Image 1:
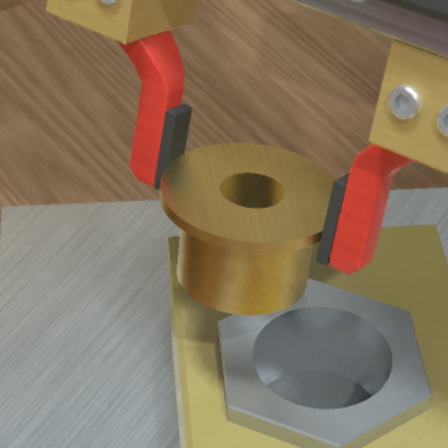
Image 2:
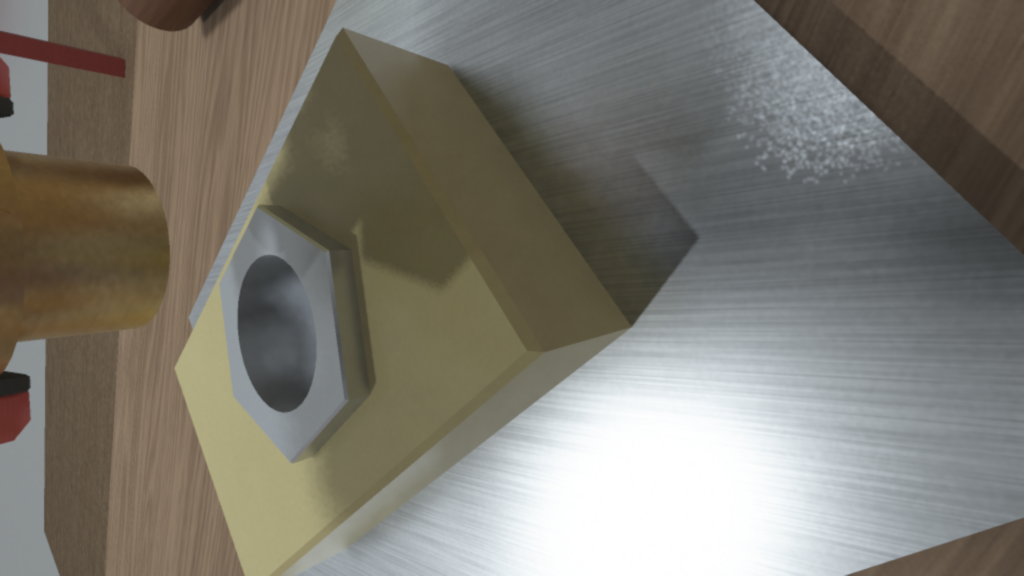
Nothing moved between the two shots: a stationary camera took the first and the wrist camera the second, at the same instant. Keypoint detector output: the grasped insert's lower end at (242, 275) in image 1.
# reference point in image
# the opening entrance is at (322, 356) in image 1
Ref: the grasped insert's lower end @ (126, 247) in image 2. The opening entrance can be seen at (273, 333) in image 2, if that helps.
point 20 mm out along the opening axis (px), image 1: (330, 277)
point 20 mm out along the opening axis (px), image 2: (127, 354)
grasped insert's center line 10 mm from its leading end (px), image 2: (36, 247)
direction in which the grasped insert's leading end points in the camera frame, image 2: [0.51, -0.06, 0.86]
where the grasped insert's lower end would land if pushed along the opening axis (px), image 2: (251, 246)
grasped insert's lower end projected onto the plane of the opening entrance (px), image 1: (239, 343)
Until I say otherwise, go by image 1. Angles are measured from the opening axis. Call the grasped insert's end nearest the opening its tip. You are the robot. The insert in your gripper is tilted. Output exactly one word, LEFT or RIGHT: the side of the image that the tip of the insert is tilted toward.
LEFT
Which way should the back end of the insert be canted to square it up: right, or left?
It should be canted left.
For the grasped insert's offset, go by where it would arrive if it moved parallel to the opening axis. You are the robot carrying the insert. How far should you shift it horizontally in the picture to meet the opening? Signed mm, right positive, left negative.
+15.5 mm
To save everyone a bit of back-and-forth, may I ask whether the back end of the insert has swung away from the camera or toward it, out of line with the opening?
Away
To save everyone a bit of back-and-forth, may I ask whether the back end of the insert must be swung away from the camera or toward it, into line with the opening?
Toward
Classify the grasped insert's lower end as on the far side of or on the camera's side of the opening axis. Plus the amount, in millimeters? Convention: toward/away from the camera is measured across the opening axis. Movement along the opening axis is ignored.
far side, 1.8 mm
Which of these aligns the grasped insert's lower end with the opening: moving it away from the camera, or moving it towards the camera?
towards
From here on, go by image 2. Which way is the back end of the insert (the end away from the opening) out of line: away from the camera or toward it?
Toward it
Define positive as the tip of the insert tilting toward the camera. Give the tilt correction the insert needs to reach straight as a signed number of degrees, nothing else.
9
